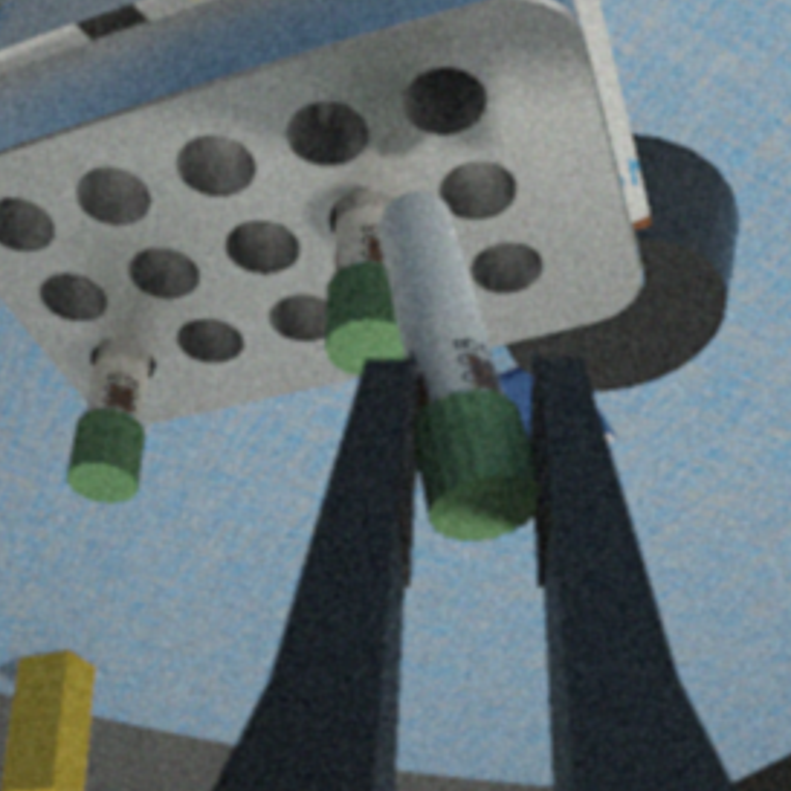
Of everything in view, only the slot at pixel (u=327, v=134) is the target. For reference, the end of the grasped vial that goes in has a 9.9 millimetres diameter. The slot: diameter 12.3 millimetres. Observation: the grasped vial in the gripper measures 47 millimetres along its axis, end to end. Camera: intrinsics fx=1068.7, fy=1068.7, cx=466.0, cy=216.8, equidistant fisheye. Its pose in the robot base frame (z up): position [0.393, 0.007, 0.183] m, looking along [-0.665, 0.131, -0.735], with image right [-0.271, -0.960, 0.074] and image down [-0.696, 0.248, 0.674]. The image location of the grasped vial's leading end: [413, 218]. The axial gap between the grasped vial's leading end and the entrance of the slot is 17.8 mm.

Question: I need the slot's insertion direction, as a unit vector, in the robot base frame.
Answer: [0.00, 0.00, -1.00]
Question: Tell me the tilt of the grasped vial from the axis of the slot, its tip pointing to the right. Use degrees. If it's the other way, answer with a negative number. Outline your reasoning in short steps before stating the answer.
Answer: Tip at [413, 218]
30 mm back along its center line: [455, 386]
If it were straight, that would be at [423, 396]
The difference has a component of 32.1 px to the right
At about 8.81 px/mm, that's 32.1 / 8.81 = 3.6 mm
Its tail end leans asin(3.6 / 30) = 7° that way, so its tip points to the left
Answer: -7
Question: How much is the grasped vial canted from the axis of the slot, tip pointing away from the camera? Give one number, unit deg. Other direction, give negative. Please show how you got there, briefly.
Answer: If it were straight, the grasped vial would be seen about 43° from end-on
It's seen about 41° from end-on
Its tail end leans 43 - 41 = 2° nearer to the camera, so its tip points further from the camera
Answer: 2
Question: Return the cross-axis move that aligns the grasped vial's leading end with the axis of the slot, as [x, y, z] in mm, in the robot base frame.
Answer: [4.1, 11.2, 0.0]
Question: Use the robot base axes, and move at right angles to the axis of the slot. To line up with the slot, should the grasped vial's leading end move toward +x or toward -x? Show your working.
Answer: Move to the right ≈ -11.9 mm, along [-0.32, -0.95, 0.00]
Move further from the camera ≈ -0.3 mm, along [-0.95, 0.32, 0.00]
x: -11.9 × -0.32 + -0.3 × -0.95 = 4.1 mm
Answer: +x
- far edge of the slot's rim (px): [328, 167]
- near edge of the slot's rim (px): [326, 100]
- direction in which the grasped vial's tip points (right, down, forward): [-0.20, -0.63, 0.75]
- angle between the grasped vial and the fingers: 13°
